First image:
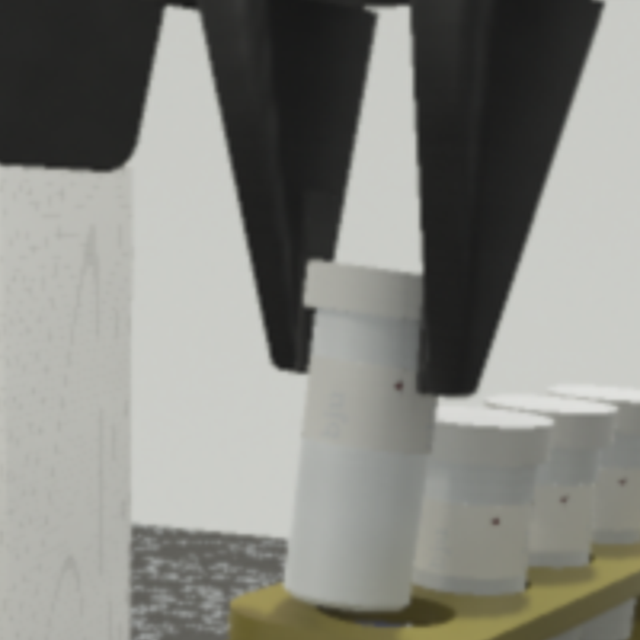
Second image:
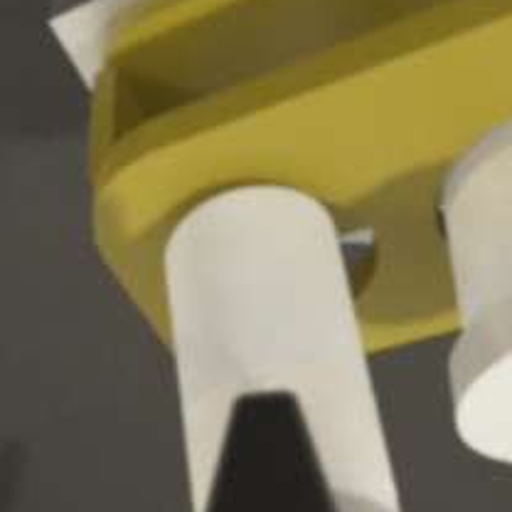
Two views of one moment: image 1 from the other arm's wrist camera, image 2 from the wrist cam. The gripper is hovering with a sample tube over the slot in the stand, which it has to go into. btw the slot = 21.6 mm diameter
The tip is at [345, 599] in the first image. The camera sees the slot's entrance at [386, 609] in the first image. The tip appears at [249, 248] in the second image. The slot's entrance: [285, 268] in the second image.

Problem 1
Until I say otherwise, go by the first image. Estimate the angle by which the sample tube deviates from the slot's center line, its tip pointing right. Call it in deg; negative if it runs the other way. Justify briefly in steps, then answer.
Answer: Tip at [345, 599]
30 mm back along its center line: [372, 398]
If it were straight, that would be at [357, 398]
The difference has a component of 14.6 px right
At about 6.82 px/mm, that's 14.6 / 6.82 = 2.1 mm
Its rear end leans asin(2.1 / 30) = 4° that way, so its tip points left
Answer: -4

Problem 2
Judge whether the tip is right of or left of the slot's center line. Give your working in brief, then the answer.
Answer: Tip at [345, 599], slot at [386, 609]
Gap along the axis ≈ 1.0 mm
Pushed straight in, it lands at [345, 606]
Its miss has a component of 41.3 px left
Scale that way ≈ 6.53 px/mm
Offset = 41.3 / 6.53 = 6.3 mm
Answer: left

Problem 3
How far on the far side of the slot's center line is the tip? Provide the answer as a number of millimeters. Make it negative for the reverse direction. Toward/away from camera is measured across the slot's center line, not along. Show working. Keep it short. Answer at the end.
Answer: The first image: tip at [345, 599], slot at [386, 609]
The second image: tip at [249, 248], slot at [285, 268]
Let g be the gap along the axis, d the offset away from the first image's camera, and s the offset to the right in the first image
s ≈ -6.3 mm
In the first image it looks 1.1 mm out along the axis: 0.97 g + 0.24 d = 1.1
In the second image it looks -4.0 mm across the axis (right is positive): 0.71 d + 0.7 s = -4.0
Solving: g = 1.0 mm, d = 0.6 mm
Answer: 0.6

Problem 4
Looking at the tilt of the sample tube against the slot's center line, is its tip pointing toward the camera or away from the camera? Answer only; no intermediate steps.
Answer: toward
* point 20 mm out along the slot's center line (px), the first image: [395, 477]
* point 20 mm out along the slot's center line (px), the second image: [294, 411]
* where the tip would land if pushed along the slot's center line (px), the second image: [248, 241]

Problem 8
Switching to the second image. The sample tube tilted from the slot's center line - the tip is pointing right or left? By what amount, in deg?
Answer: 6 deg left

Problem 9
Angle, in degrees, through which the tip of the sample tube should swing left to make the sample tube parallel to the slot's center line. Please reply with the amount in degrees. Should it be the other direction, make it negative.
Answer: -6

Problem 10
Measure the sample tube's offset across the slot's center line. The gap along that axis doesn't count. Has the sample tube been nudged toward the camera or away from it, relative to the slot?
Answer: Toward it

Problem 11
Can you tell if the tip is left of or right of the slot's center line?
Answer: left

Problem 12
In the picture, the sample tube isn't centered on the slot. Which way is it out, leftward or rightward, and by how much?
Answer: Leftward, 4.1 mm
